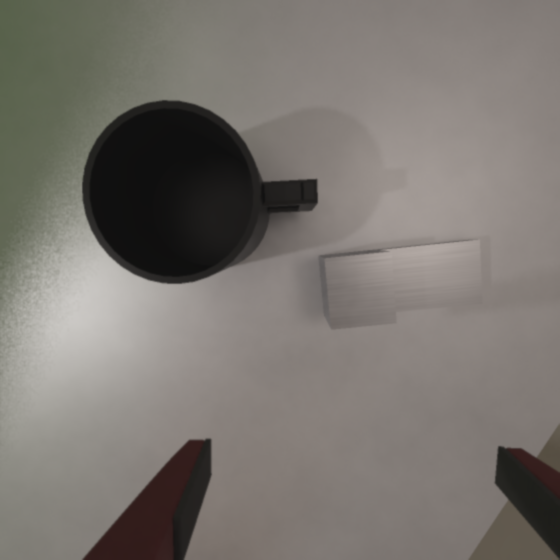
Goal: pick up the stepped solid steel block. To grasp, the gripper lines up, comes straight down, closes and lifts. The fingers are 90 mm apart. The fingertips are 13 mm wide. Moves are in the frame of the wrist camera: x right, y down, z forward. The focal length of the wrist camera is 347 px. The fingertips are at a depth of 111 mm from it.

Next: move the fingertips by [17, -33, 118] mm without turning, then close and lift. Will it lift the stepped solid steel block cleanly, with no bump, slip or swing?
Yes

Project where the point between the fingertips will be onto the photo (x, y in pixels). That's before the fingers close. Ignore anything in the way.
[340, 317]

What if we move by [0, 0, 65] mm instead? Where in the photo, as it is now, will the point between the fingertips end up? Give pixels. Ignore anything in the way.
[325, 393]
